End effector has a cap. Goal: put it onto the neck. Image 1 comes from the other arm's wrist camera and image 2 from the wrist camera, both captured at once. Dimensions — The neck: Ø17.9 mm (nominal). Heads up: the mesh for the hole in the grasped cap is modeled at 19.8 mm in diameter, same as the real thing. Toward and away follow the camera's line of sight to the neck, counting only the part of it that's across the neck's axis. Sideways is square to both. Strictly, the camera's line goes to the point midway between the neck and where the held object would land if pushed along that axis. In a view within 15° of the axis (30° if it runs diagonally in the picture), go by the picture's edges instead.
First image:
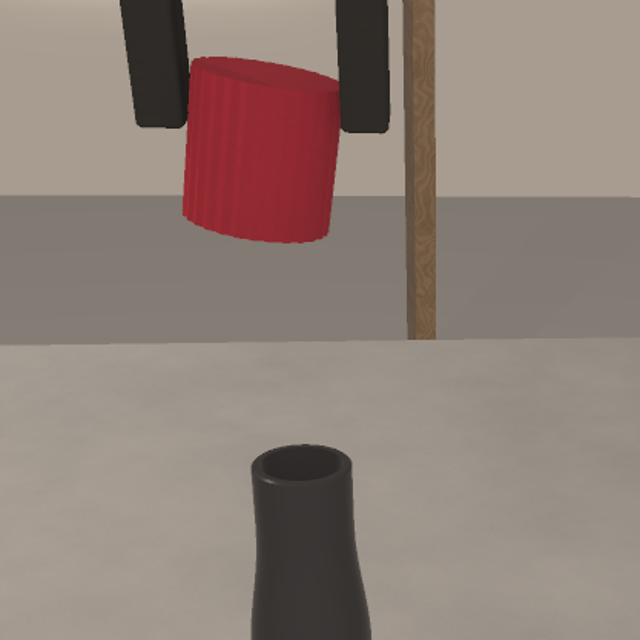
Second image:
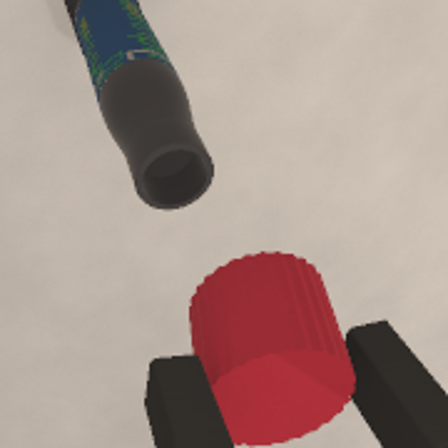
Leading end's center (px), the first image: (256, 221)
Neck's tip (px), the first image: (301, 463)
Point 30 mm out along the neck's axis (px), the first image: (292, 301)
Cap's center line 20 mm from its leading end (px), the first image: (267, 94)
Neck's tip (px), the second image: (175, 178)
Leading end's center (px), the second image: (256, 302)
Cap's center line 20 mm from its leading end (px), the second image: (274, 386)
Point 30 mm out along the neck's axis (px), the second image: (209, 260)
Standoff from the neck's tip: 43 mm
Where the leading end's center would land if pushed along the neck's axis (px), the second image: (197, 176)
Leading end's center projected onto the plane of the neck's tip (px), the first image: (273, 463)
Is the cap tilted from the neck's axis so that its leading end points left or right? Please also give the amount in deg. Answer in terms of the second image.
Right, 8°
